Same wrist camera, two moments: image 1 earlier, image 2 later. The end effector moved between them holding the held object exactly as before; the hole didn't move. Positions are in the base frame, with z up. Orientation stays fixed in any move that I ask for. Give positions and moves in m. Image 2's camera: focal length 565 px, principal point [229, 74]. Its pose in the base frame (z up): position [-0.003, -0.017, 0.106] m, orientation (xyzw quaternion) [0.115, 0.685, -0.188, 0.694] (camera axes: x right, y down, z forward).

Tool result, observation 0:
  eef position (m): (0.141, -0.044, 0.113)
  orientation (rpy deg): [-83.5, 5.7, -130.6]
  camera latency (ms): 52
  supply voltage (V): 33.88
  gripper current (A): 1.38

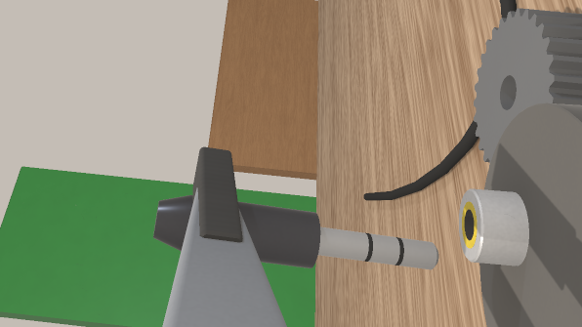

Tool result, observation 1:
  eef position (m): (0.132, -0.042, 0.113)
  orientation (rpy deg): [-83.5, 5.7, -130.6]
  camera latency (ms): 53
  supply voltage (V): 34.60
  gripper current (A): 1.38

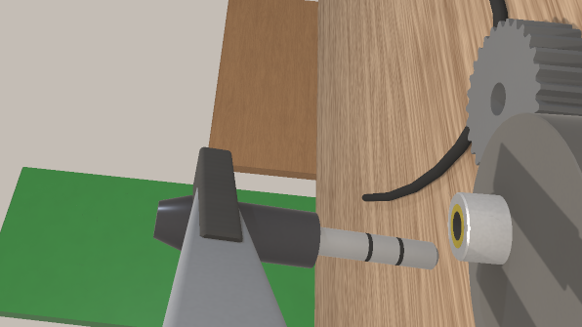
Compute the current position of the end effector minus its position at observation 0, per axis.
(-0.009, 0.002, 0.000)

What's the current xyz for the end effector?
(0.132, -0.042, 0.113)
